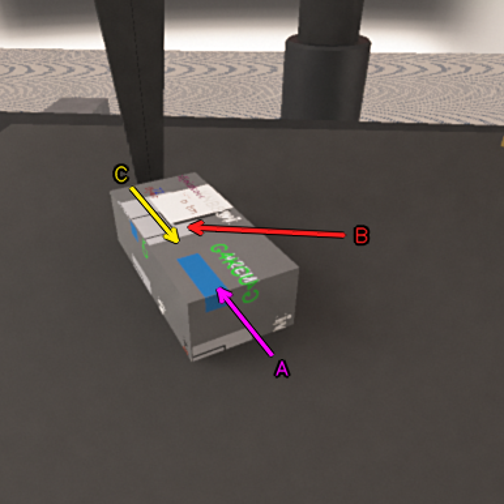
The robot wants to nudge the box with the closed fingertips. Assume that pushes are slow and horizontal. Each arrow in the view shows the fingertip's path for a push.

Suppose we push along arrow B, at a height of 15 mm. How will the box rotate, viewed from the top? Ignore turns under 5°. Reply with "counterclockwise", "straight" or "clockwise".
counterclockwise
